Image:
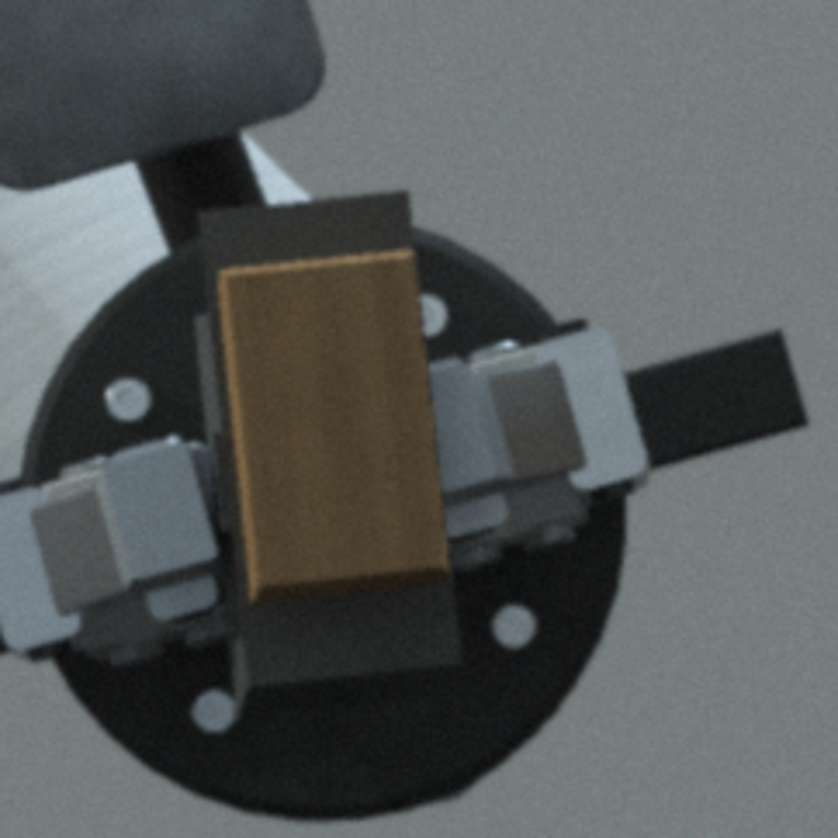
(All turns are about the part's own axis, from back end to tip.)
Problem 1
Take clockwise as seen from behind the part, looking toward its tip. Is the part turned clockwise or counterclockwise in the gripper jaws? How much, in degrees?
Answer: counterclockwise, 9°
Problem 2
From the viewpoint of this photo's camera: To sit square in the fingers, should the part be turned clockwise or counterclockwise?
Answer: counterclockwise
